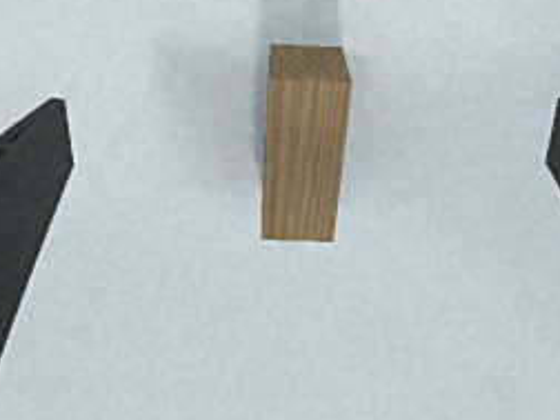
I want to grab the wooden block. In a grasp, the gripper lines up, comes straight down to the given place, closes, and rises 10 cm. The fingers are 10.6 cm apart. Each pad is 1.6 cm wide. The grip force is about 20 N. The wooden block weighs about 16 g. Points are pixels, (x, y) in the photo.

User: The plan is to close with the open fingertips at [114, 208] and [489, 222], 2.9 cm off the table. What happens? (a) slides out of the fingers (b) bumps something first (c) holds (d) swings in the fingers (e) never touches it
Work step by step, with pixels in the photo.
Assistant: Way in: clear.
Between the pads: nothing. They close 0.4 cm short of it.
Answer: e
